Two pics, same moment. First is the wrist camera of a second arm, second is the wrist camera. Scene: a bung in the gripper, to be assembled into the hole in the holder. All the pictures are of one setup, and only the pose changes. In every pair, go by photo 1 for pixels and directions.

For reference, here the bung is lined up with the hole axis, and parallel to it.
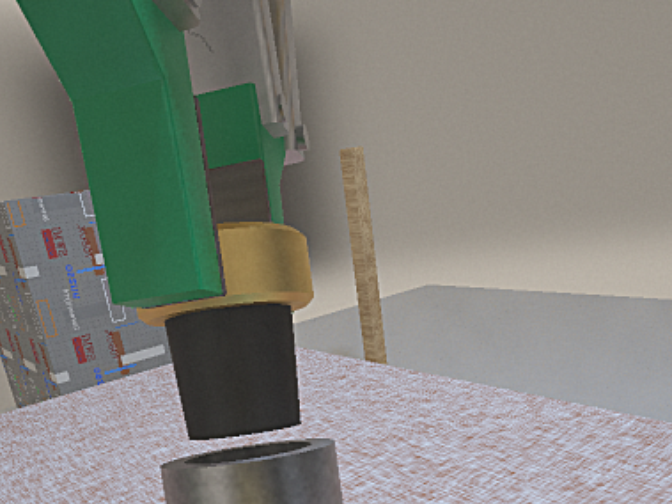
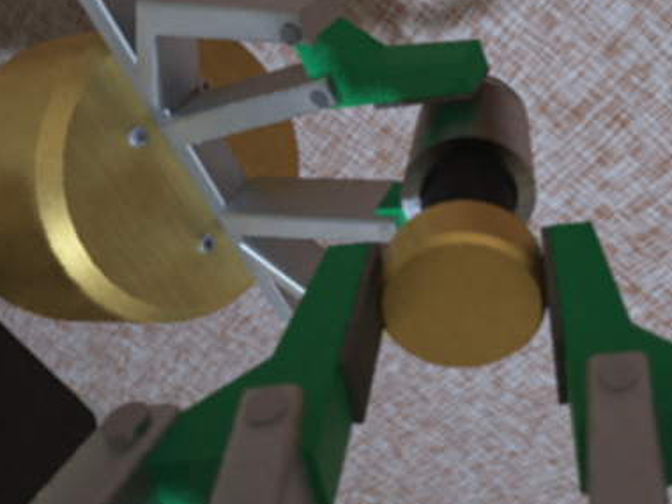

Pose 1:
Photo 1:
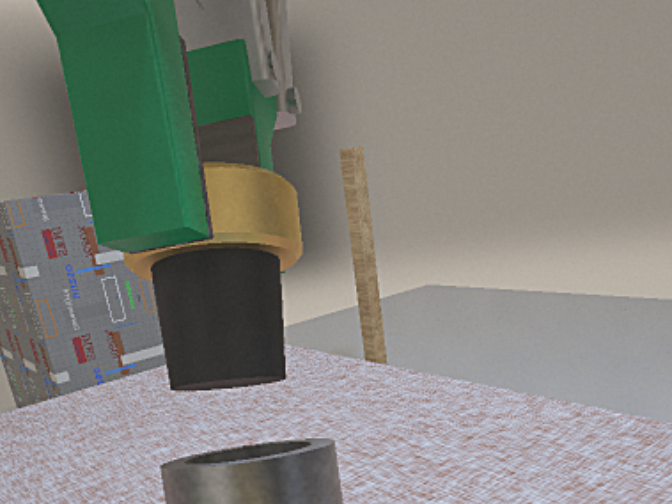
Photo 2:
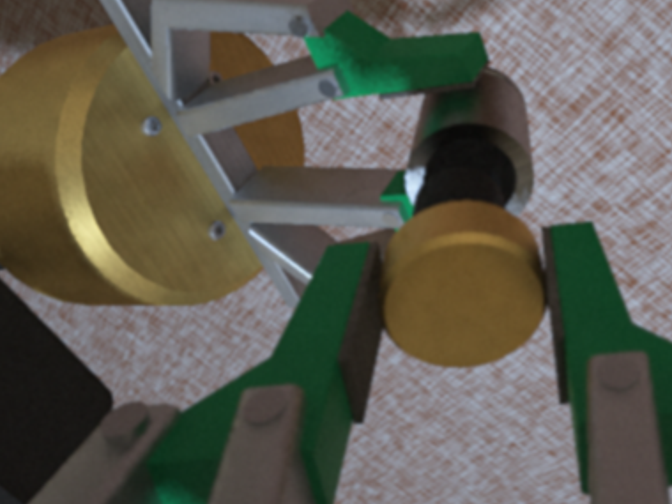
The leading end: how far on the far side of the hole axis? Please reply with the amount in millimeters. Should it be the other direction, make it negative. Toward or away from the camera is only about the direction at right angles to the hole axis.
-1
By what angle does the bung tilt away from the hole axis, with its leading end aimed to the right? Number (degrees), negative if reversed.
-2.1

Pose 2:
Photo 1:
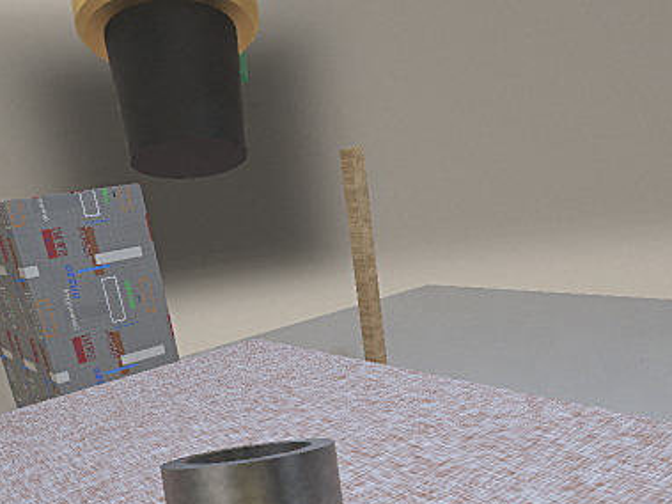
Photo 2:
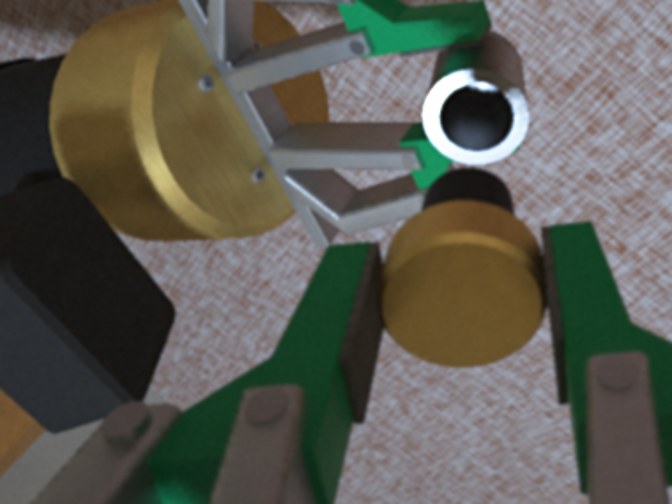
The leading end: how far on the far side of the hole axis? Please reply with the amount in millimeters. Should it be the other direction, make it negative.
1
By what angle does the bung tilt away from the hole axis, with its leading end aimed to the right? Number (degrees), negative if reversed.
0.0

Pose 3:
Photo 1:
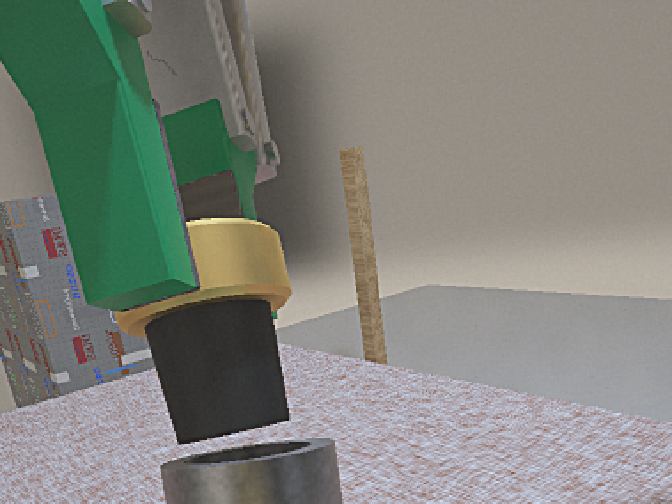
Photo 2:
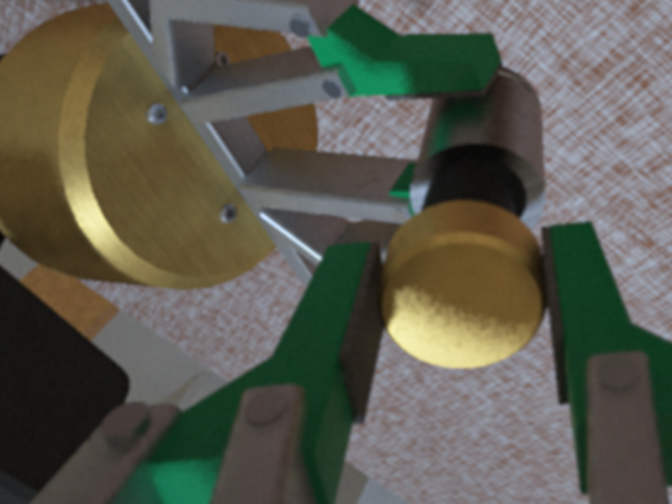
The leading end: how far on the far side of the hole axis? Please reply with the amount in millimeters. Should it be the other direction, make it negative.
-1
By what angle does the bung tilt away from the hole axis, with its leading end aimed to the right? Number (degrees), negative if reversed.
4.7

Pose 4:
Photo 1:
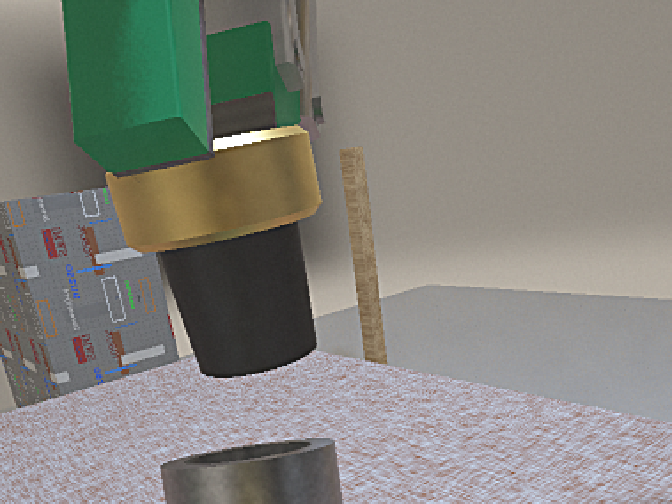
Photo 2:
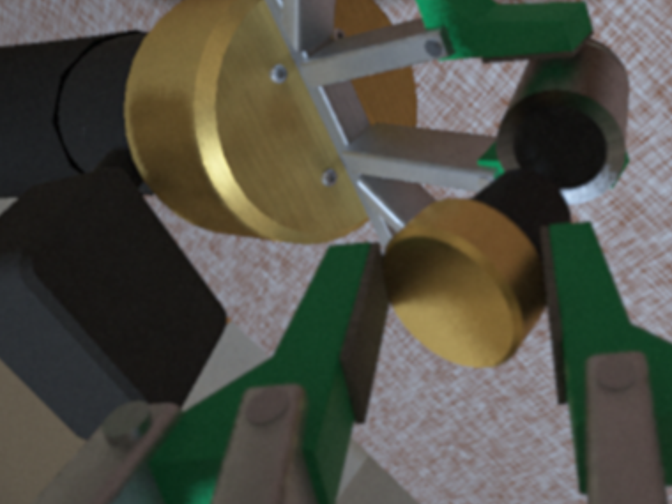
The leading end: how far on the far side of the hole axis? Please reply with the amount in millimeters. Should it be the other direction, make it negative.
-5
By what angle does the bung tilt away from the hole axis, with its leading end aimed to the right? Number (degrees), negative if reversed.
6.1
